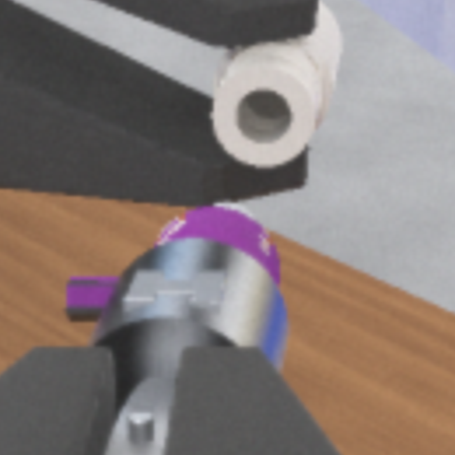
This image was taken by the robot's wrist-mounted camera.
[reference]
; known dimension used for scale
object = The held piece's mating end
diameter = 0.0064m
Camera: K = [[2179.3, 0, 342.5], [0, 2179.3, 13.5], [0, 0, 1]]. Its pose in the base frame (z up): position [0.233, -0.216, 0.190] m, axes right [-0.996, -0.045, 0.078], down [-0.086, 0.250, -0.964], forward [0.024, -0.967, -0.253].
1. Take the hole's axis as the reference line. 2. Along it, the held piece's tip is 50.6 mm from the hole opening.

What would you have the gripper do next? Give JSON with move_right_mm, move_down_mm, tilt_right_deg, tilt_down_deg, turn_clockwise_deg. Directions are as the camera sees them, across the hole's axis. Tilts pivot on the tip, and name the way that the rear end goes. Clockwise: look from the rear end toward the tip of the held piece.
{"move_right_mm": -0.1, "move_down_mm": 0.0, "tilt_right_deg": 0, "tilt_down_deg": 0, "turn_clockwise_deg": 0}
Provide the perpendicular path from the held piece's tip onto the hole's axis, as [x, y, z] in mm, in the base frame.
[0.1, 0.0, 0.0]
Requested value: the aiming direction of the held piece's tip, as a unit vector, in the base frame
[0.00, -1.00, -0.06]
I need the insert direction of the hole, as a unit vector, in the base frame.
[0.00, -1.00, -0.06]
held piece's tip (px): (228, 230)
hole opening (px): (263, 116)
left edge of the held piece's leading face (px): (198, 229)
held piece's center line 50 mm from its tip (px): (172, 400)
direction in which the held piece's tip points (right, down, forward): [0.04, -0.19, 0.98]
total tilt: 0°
